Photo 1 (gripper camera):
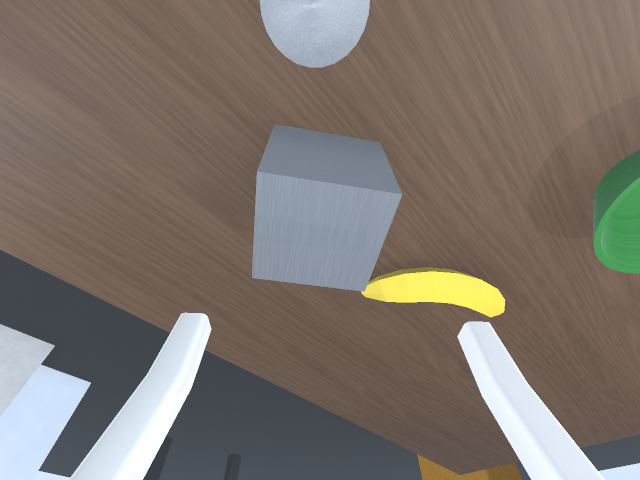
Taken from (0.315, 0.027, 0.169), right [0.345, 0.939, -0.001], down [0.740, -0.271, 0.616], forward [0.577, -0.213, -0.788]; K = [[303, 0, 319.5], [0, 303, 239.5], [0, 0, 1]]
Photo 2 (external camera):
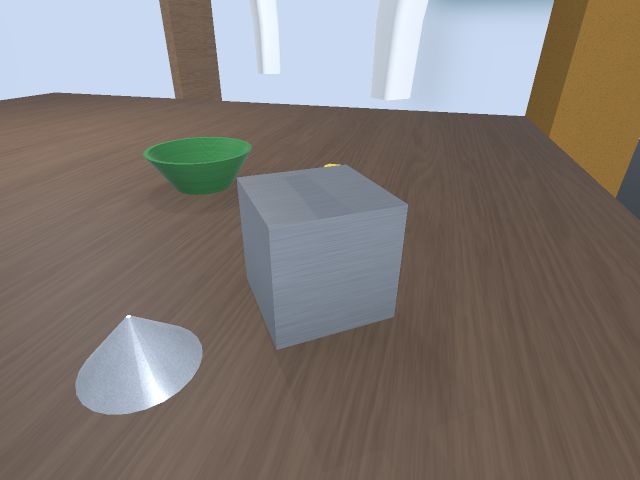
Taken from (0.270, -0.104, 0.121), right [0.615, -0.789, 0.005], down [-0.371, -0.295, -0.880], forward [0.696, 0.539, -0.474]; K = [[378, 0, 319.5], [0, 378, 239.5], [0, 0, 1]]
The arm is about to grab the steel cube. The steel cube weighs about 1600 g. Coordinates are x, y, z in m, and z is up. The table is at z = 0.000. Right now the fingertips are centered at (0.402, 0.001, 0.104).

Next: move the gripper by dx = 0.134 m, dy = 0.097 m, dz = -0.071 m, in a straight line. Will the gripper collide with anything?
No

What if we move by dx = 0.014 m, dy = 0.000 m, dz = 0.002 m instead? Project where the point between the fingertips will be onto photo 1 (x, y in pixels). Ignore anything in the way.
(348, 351)

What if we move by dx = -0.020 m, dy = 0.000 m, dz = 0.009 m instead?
(316, 312)

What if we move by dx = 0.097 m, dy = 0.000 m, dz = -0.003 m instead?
(392, 424)

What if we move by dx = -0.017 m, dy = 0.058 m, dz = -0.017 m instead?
(489, 216)
